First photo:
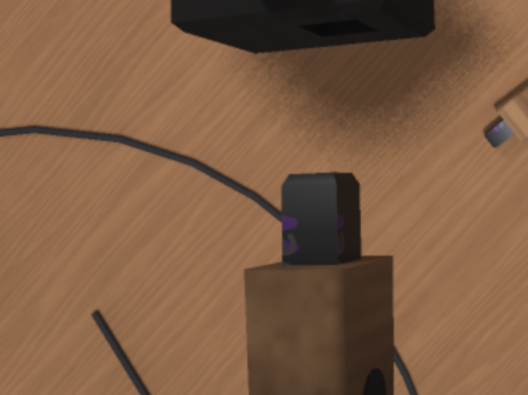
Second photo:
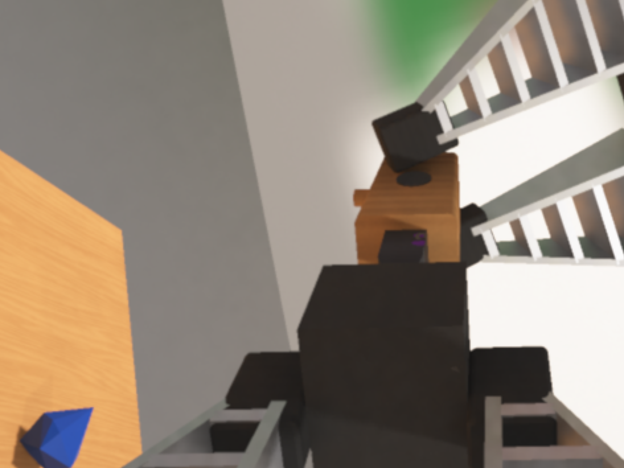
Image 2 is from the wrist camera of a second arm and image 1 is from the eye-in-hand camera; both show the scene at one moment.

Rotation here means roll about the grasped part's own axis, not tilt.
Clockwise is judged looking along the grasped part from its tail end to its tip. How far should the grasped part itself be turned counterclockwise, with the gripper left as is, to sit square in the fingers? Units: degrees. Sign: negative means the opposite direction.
-17
